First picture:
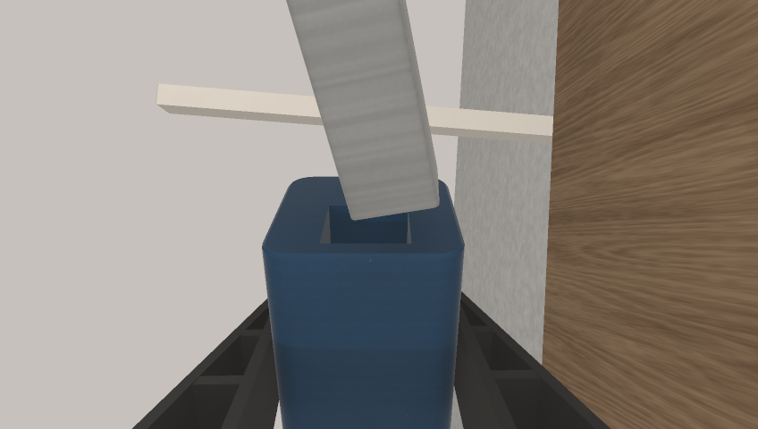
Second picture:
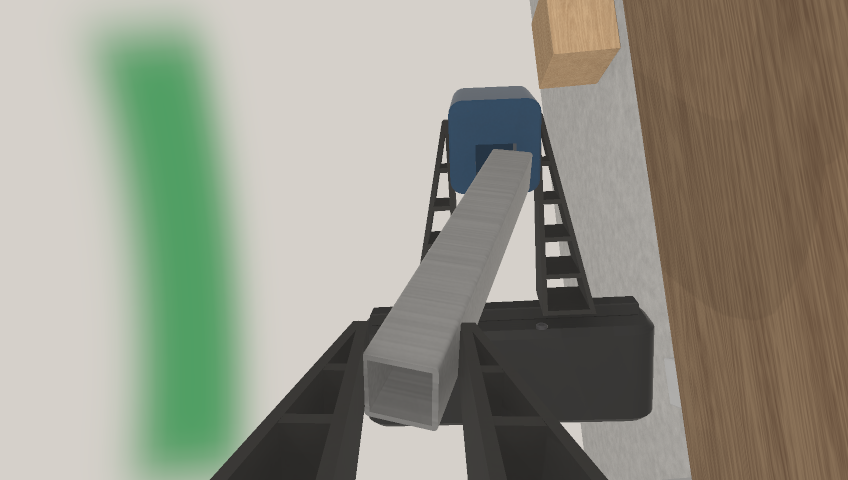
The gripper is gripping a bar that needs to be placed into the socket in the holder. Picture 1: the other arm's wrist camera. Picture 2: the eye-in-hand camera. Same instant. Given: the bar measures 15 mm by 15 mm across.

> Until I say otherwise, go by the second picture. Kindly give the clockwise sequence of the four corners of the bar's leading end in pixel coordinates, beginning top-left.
(492, 148), (532, 152), (529, 190), (490, 186)

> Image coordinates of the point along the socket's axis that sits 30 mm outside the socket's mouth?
(499, 184)

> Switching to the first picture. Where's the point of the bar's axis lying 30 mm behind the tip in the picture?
(354, 17)

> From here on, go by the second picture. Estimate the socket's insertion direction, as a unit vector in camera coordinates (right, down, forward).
[0.08, -0.35, 0.93]

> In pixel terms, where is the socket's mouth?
(496, 164)

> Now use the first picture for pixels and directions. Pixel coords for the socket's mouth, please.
(367, 223)

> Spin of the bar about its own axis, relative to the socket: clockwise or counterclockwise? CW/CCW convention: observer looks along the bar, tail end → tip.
Clockwise

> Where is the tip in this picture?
(396, 192)

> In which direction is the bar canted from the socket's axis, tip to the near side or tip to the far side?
Far side

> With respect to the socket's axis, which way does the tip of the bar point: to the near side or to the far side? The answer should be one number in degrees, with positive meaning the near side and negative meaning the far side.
-5

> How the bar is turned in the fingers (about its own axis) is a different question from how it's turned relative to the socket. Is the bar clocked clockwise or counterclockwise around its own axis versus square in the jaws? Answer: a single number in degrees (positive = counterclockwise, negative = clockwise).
+1

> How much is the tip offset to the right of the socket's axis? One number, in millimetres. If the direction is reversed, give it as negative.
+5.3

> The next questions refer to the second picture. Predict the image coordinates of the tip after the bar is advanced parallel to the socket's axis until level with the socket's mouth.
(509, 165)

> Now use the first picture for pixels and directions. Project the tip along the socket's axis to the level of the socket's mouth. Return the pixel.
(395, 225)

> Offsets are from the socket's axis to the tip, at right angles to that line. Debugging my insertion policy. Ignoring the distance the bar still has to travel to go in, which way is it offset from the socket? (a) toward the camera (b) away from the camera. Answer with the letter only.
a

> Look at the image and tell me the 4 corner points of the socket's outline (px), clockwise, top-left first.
(328, 205), (407, 205), (411, 243), (319, 243)

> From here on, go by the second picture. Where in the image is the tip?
(510, 169)

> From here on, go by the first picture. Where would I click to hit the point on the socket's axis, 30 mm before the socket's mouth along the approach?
(364, 53)

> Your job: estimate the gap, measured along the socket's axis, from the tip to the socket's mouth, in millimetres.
6.5 mm

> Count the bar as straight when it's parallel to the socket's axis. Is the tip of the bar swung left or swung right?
It's swung right.

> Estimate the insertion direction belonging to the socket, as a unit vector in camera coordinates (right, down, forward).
[0.00, 0.91, 0.43]
